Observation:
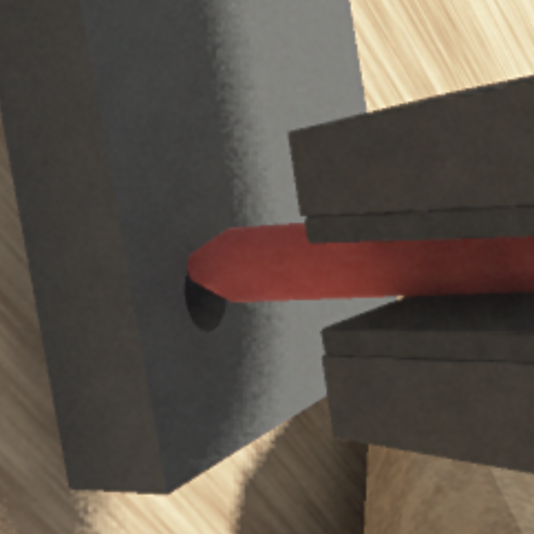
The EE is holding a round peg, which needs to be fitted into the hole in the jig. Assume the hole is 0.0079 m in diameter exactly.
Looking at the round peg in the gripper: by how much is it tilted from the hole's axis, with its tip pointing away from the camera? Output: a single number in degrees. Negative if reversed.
0

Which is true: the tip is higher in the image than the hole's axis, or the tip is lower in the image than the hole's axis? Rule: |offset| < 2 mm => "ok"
Higher

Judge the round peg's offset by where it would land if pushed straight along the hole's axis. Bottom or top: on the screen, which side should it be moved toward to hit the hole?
bottom

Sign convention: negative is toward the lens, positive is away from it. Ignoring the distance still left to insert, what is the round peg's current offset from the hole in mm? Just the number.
-2.0

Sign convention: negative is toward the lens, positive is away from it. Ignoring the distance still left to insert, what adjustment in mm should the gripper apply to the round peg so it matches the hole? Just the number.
2.0
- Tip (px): [195, 267]
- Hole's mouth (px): [206, 292]
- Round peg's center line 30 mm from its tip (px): [501, 250]

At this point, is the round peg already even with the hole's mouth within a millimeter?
Yes
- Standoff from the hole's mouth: 0.1 mm
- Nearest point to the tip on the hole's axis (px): [207, 292]
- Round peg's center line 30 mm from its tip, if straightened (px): [501, 250]
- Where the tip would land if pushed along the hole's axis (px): [194, 267]
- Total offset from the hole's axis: 3.2 mm
